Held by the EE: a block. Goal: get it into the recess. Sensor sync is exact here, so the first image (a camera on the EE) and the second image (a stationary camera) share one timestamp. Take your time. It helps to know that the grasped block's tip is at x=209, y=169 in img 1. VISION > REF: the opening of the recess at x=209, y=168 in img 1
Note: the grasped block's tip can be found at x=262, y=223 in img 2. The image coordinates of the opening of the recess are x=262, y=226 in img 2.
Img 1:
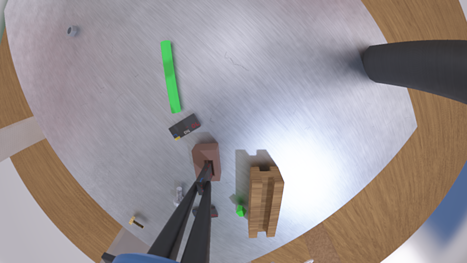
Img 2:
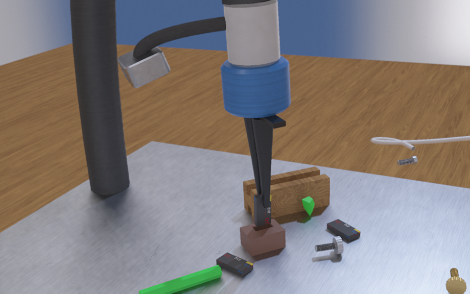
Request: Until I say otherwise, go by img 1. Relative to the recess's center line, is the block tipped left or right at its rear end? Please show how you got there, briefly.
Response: Tip at x=209, y=169
30 mm back along its center line: x=202, y=183
If it were straight, that would be at x=204, y=183
The difference has a component of 2.5 px left
At about 0.95 px/mm, that's 2.5 / 0.95 = 2.6 mm
Its rear end leans asin(2.6 / 30) = 5° that way, so its tip points right
Answer: left
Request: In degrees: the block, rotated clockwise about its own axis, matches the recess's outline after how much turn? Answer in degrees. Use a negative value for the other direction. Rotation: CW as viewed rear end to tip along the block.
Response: 0
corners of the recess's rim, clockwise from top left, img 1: x=204, y=160, x=212, y=160, x=214, y=175, x=206, y=175
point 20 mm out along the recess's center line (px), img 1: x=206, y=177
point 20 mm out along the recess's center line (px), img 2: x=262, y=211
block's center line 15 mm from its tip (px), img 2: x=262, y=212
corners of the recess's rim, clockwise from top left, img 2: x=252, y=227, x=269, y=222, x=273, y=226, x=256, y=230
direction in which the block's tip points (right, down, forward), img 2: [0.03, 0.89, 0.46]
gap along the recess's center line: 3.6 mm
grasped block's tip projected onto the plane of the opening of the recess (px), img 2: x=262, y=226
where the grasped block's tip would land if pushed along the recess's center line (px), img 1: x=209, y=168
